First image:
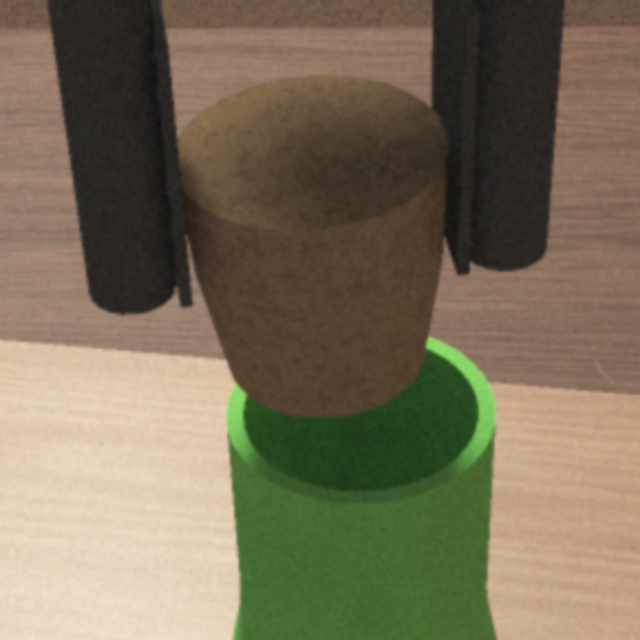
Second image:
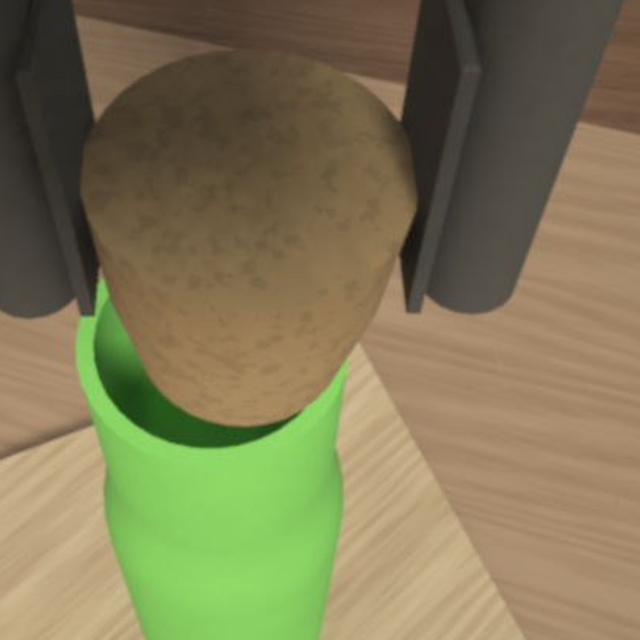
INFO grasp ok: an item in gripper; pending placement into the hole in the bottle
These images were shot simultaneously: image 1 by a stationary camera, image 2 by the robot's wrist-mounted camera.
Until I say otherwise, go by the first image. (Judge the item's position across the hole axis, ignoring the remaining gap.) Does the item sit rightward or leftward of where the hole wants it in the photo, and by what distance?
Leftward, 4.5 mm

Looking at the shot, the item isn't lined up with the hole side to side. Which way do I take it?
Right

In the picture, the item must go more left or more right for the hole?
More right

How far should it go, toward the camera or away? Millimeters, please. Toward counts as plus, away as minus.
+2.9 mm

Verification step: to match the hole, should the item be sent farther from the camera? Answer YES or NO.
NO

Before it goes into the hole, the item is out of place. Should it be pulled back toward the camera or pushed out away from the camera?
Pulled back

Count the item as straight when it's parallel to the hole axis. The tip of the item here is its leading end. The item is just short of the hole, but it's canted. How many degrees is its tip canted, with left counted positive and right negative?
-2°

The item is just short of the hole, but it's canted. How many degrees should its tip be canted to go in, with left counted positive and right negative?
+2°
